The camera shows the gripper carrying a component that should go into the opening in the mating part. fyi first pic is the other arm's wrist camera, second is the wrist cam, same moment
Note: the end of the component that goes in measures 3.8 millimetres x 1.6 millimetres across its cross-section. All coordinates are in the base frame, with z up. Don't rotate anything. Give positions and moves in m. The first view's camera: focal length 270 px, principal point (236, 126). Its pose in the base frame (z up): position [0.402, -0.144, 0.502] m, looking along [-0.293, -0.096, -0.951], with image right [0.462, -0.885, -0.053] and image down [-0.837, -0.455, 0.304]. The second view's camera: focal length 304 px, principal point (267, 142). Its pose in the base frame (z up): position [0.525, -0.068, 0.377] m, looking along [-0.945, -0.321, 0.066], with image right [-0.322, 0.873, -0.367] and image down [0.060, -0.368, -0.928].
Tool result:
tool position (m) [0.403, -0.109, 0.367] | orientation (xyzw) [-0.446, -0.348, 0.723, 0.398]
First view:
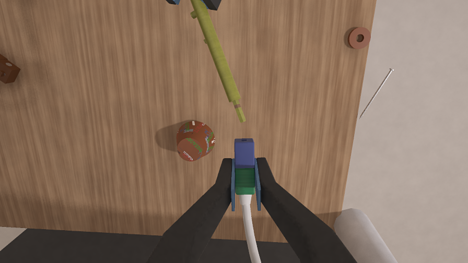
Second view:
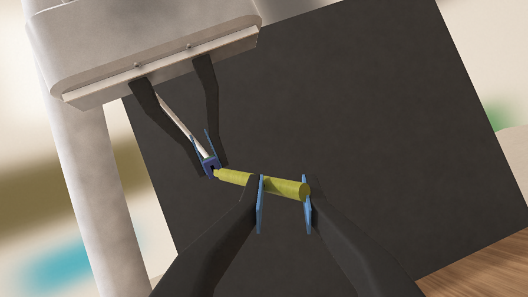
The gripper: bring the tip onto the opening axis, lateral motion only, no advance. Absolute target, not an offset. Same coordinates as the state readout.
[0.403, -0.109, 0.368]

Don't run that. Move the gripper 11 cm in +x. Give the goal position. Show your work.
Now at [0.403, -0.109, 0.367]
Move by [0.110, 0.000, 0.000]
x: 0.403 + 0.110 = 0.513
y: -0.109 + 0.000 = -0.109
z: 0.367 + 0.000 = 0.367
Answer: [0.513, -0.109, 0.367]
